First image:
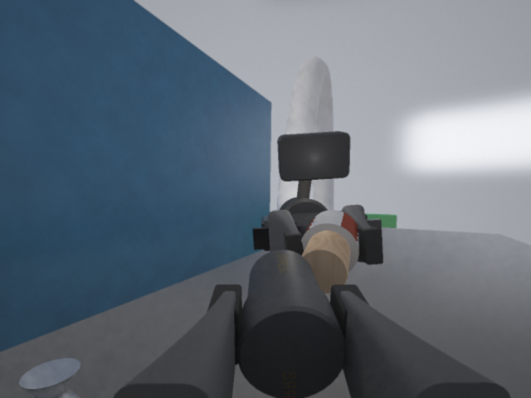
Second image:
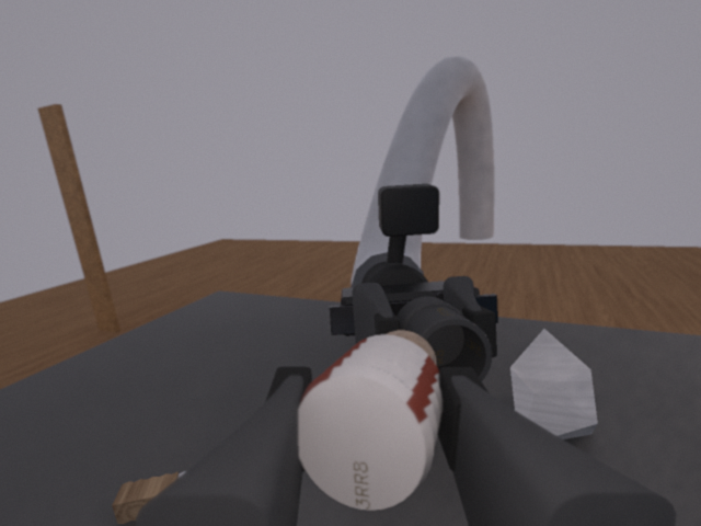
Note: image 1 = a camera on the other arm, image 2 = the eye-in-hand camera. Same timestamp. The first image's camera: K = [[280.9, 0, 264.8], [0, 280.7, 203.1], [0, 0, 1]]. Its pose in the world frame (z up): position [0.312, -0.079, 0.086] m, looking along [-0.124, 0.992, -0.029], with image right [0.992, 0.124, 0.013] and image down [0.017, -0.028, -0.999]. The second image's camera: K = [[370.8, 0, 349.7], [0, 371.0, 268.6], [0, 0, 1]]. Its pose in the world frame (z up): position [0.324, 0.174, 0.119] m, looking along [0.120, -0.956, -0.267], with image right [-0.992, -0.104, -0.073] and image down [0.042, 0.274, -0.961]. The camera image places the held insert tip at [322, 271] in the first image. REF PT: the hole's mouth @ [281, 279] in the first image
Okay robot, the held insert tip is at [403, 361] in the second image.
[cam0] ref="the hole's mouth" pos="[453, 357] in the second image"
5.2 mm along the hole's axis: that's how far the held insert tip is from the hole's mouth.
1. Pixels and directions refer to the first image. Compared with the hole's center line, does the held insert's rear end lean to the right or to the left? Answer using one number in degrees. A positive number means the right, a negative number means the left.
19
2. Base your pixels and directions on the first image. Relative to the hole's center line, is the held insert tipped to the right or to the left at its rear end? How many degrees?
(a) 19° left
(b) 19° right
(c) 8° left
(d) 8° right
b
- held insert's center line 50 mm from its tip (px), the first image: [332, 235]
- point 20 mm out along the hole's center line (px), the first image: [278, 261]
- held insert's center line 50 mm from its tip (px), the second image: [365, 427]
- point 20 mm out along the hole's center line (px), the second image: [472, 376]
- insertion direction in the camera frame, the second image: [-0.02, -0.07, 1.00]
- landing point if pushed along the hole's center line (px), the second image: [401, 357]
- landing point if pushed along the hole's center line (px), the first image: [324, 277]
